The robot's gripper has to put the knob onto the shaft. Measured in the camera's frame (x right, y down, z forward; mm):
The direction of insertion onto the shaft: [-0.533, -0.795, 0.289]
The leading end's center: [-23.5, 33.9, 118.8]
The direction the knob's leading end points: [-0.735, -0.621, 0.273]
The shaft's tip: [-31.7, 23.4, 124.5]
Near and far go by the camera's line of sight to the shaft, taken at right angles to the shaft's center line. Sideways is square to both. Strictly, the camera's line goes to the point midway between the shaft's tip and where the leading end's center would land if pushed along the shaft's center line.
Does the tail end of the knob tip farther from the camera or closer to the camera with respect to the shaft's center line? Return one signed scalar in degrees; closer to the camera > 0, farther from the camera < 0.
5
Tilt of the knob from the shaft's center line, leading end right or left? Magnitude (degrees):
left, 15 degrees
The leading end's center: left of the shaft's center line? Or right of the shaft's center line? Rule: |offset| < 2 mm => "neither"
neither
